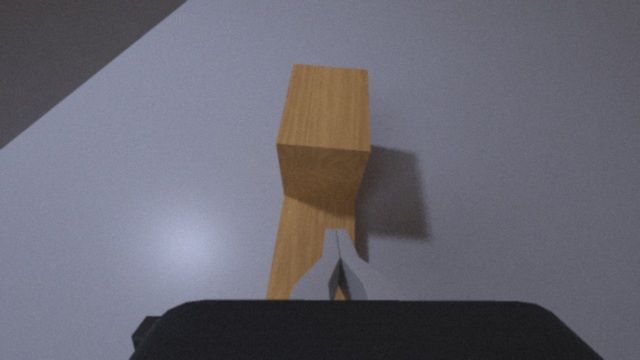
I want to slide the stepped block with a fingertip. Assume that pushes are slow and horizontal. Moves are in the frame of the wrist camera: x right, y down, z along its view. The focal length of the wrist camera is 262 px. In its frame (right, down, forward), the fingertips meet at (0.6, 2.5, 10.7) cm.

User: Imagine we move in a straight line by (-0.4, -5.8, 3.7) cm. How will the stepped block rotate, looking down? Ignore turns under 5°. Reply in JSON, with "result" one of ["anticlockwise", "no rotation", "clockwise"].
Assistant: {"result": "no rotation"}

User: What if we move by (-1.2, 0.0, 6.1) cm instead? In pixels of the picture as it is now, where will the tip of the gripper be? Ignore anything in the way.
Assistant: (311, 219)

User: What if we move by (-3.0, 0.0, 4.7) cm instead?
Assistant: (279, 223)

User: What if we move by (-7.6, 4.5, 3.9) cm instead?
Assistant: (194, 305)

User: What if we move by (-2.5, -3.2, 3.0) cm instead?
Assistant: (283, 166)
